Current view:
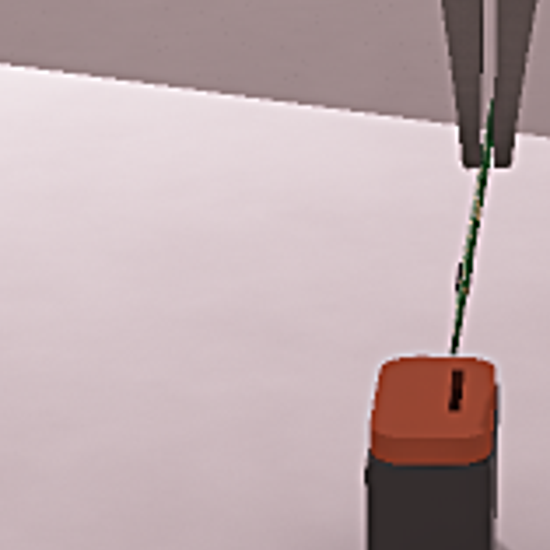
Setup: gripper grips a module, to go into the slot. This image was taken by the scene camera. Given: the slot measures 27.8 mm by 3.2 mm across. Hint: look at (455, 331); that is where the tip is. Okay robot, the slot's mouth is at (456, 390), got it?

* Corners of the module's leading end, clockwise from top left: (454, 307), (460, 308), (456, 356), (450, 355)
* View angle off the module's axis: 63 degrees
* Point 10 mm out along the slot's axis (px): (456, 353)
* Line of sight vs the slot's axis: 67 degrees
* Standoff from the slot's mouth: 12.0 mm
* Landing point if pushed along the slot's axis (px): (454, 375)
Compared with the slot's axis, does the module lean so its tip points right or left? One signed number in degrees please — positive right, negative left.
-8
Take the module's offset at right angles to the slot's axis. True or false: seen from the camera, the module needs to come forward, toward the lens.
True
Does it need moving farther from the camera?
No.
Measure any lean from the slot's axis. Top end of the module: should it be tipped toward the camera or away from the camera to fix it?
away
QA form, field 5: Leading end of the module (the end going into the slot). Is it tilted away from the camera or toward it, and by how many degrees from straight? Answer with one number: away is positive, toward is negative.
6°
